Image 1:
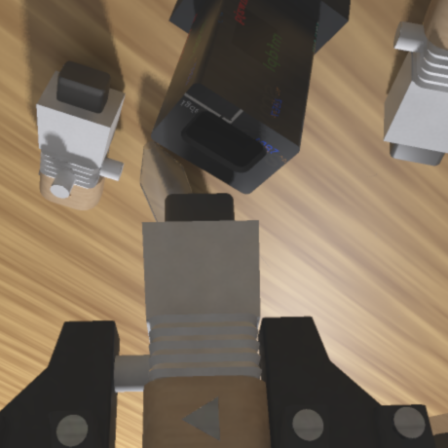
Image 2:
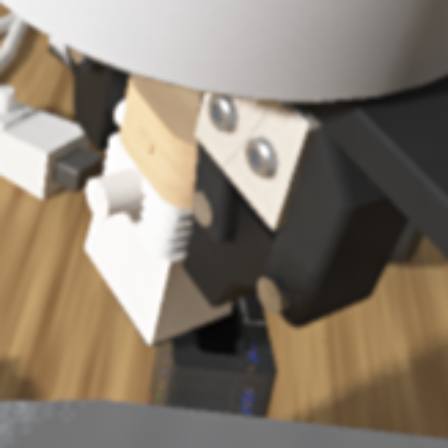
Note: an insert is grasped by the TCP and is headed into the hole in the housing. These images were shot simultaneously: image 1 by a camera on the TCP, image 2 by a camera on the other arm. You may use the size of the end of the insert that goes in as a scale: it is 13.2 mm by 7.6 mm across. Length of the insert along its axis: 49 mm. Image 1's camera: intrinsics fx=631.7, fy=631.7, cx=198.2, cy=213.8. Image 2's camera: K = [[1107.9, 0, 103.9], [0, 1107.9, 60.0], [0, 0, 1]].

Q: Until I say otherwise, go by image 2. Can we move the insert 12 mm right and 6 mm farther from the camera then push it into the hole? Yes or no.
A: No. Tilt the insert's tail end 3° left and 15° farther from the camera, pivoting on its tip. Turn it 31° clockwise, as seen from its tail end. Then make that move, and slide it straight in.
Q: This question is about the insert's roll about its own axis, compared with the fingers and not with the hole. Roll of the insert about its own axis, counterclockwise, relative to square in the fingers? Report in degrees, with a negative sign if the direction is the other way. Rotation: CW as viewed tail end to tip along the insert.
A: 0
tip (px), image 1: (198, 203)
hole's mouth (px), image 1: (223, 143)
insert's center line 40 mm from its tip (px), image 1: (205, 411)
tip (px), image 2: (148, 312)
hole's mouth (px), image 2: (219, 326)
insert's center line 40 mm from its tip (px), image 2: (189, 140)
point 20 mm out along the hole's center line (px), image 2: (239, 228)
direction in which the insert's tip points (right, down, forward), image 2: [-0.12, 0.76, 0.64]
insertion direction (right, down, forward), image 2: [-0.12, 0.90, 0.42]
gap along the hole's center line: 4 mm
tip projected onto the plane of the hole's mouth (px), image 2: (145, 332)
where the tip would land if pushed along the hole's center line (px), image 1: (203, 187)
